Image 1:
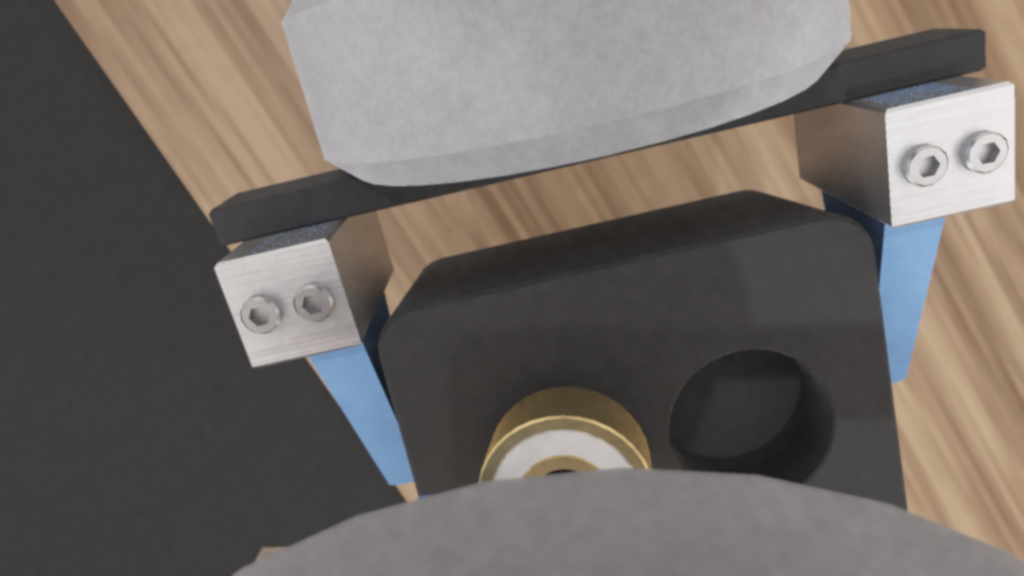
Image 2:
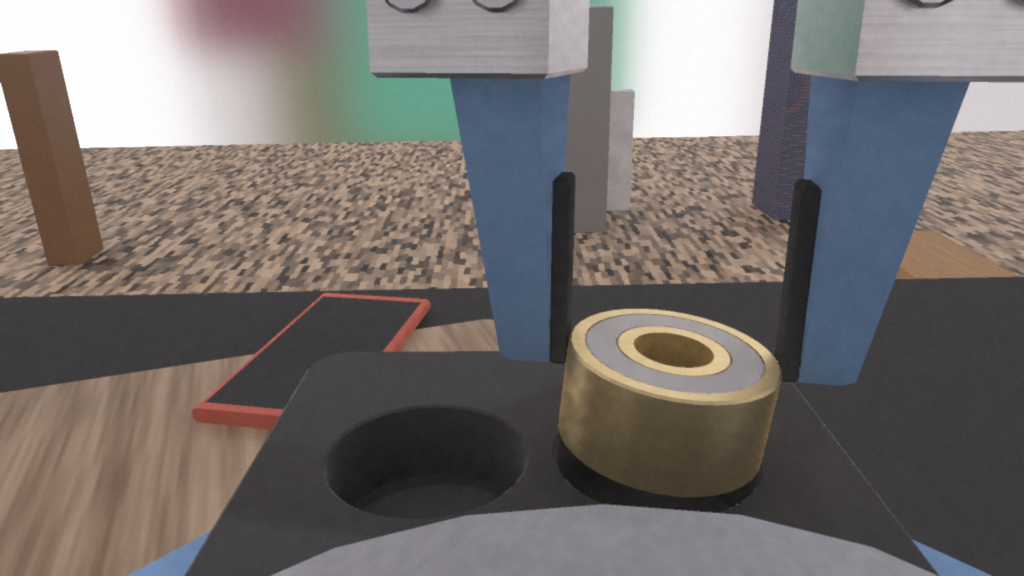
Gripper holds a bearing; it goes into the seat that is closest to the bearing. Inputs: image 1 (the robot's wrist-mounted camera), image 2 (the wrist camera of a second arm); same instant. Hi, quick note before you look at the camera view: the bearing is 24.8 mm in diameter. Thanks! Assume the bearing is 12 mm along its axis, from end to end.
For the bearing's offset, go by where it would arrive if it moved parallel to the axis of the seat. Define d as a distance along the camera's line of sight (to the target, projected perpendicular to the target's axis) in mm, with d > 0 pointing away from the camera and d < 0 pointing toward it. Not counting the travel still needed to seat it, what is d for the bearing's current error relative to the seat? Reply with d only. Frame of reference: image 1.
-3
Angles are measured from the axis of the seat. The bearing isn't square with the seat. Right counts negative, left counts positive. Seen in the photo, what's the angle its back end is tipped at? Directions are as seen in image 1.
6°
